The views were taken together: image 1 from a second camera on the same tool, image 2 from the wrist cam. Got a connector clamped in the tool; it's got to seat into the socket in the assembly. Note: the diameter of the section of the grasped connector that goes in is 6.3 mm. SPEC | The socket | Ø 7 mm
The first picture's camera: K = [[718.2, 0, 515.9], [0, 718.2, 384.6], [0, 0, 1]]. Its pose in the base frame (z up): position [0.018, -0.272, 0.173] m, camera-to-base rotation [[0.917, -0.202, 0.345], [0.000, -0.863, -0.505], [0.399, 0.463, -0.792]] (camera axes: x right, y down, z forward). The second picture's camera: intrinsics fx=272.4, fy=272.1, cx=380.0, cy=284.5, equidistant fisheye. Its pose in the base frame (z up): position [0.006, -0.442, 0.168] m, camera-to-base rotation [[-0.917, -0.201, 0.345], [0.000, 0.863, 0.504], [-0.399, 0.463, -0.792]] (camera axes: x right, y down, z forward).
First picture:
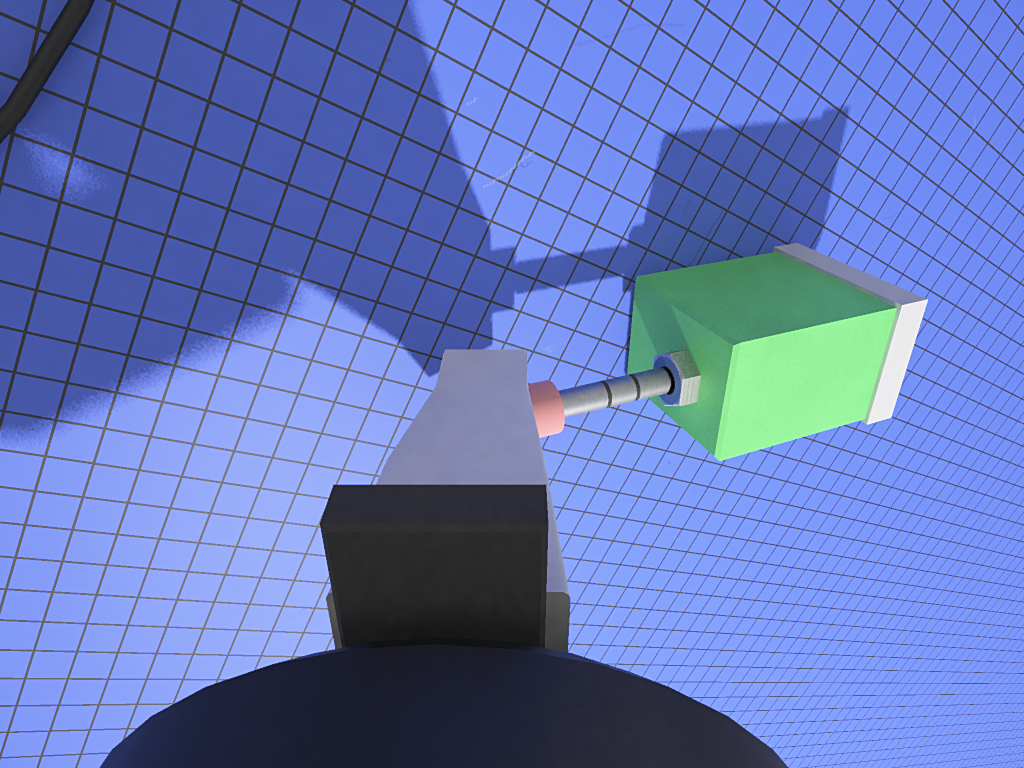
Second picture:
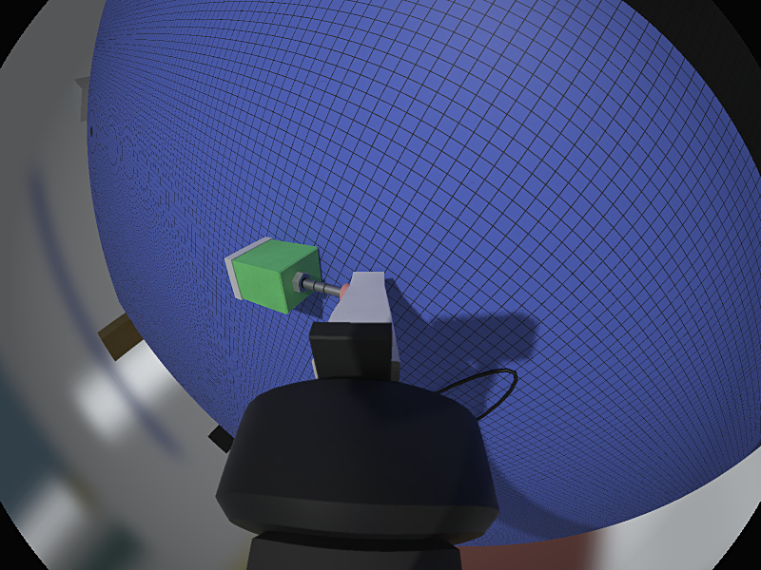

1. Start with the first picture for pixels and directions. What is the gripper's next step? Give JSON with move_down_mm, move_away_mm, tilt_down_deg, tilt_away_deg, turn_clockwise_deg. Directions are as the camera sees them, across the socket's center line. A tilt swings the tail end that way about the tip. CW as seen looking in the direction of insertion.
{"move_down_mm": 0.2, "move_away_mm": 0.0, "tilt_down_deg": 0, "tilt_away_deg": 0, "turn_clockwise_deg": 0}

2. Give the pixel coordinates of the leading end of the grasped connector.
(665, 379)

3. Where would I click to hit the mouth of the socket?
(666, 380)

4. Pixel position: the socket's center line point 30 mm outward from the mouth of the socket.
(553, 407)

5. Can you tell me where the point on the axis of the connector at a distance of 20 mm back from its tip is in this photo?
(591, 397)

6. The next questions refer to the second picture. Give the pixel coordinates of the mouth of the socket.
(304, 282)

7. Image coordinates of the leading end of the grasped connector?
(304, 283)

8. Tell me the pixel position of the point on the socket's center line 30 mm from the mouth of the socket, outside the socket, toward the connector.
(344, 292)

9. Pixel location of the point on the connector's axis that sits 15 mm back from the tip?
(323, 287)

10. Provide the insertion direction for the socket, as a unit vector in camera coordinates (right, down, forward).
[-0.92, -0.20, 0.34]

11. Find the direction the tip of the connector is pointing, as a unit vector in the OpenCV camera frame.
[-0.92, -0.20, 0.34]

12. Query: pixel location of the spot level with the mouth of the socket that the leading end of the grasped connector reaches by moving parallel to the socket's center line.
(304, 283)

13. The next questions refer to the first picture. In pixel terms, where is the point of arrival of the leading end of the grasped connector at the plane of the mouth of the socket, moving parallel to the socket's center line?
(666, 379)

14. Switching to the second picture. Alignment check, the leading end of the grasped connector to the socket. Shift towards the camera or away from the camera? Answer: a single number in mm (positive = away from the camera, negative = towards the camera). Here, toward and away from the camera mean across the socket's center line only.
-0.2
